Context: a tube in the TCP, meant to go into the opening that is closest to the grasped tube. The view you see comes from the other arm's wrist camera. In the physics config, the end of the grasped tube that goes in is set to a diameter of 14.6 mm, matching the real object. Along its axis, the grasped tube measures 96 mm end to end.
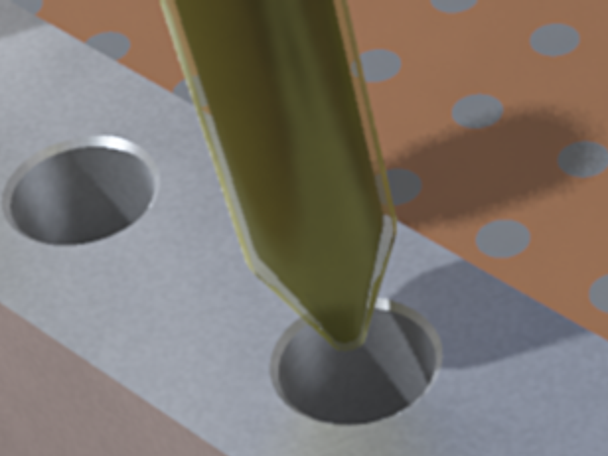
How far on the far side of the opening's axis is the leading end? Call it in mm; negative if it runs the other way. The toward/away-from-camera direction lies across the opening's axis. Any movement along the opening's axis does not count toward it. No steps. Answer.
1.7
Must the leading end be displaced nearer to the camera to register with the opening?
yes
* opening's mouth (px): [355, 359]
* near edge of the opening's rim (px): [367, 418]
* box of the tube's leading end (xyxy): [330, 324, 365, 350]
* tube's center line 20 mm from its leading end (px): [303, 177]
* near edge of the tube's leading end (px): [350, 350]
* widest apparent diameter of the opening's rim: 160 px
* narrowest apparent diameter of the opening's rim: 116 px
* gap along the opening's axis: 1.6 mm
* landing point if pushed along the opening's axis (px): [350, 348]
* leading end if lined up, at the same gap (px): [353, 348]
